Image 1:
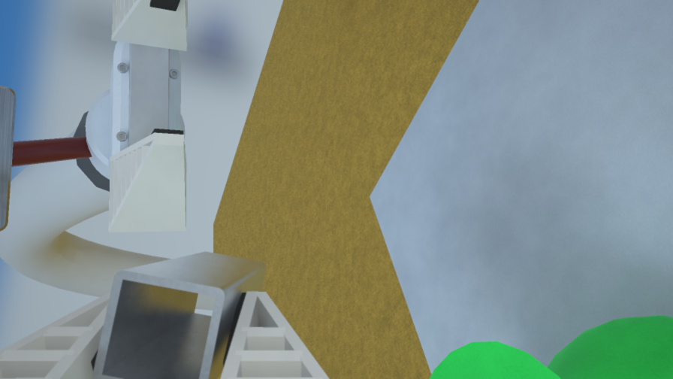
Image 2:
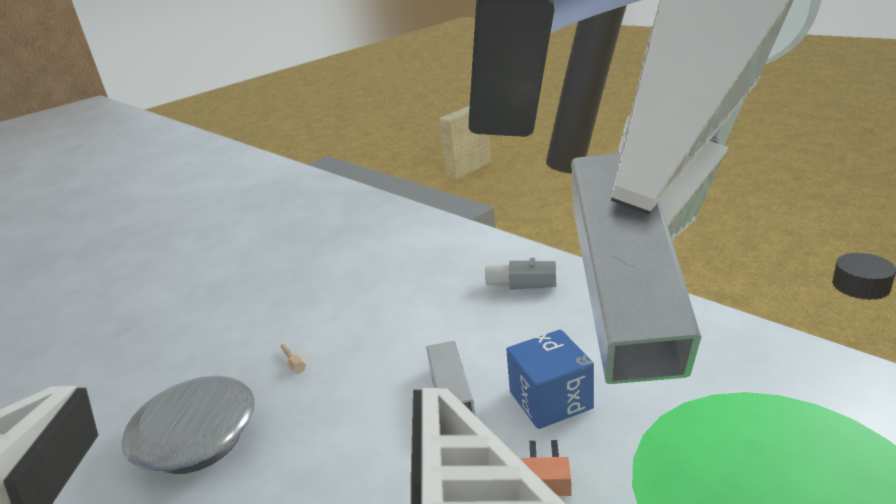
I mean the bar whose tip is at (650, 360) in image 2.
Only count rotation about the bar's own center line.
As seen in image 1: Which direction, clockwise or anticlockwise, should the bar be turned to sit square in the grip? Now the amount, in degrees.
anticlockwise, 10°

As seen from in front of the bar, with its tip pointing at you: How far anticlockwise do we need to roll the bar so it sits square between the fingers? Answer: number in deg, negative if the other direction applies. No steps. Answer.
-10

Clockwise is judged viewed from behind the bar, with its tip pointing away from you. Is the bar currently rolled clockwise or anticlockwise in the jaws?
clockwise
